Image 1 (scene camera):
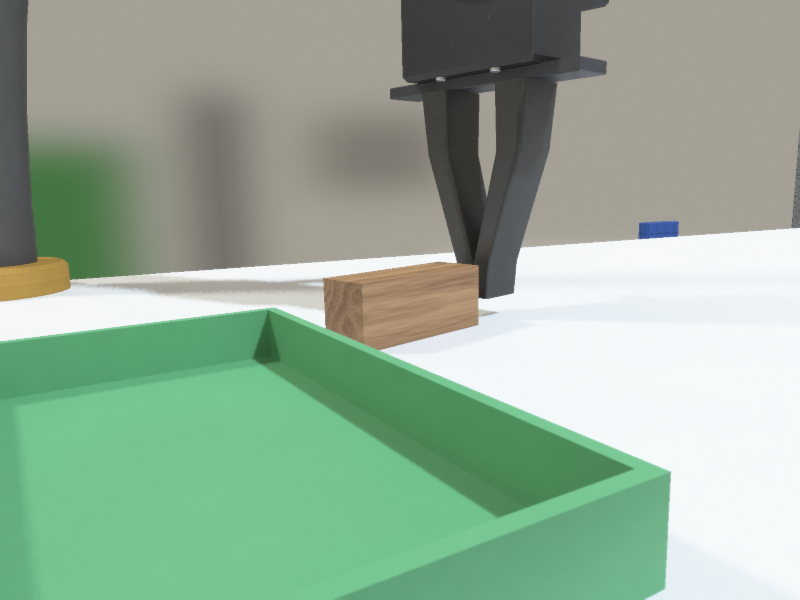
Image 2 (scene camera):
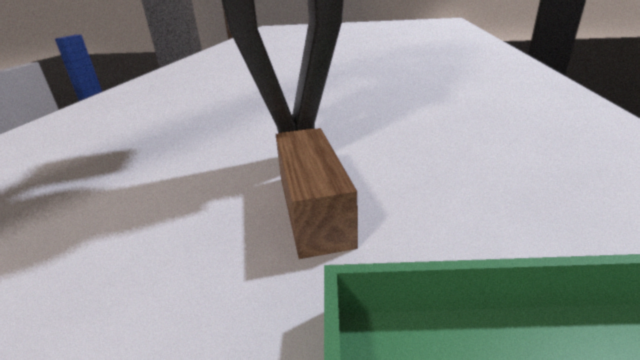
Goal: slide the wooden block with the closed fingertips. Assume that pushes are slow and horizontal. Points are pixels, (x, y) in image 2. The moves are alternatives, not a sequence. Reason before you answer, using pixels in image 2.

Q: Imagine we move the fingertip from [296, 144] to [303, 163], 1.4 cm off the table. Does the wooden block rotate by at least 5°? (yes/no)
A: Center of mass: [311, 184]
The line of the push goes through the center of mass.
That leaves almost no lever to turn it.
Answer: no

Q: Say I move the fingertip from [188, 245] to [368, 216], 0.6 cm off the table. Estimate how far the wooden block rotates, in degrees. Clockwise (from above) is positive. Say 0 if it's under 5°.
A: Center of mass: [311, 184]
Looking along the push, its line passes 2.2 cm right of the center of mass.
Pushing on the right turns it counterclockwise.
Answer: -60

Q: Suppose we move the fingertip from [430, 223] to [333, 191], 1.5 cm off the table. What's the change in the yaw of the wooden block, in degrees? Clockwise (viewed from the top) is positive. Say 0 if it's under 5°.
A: Center of mass: [311, 184]
Looking along the push, its line passes 0.1 cm left of the center of mass.
The fingertip meets that side 48° from head-on, so it slides along it, and the force ends up left of the center of mass.
That turns it clockwise.
Answer: 13

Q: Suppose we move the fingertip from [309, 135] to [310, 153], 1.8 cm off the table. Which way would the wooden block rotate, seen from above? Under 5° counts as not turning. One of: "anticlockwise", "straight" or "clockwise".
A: Center of mass: [311, 184]
The line of the push goes through the center of mass.
That leaves almost no lever to turn it.
Answer: straight

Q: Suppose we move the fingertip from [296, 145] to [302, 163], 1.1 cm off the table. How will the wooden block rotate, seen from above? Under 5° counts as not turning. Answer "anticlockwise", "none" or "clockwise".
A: Center of mass: [311, 184]
The line of the push goes through the center of mass.
That leaves almost no lever to turn it.
Answer: none
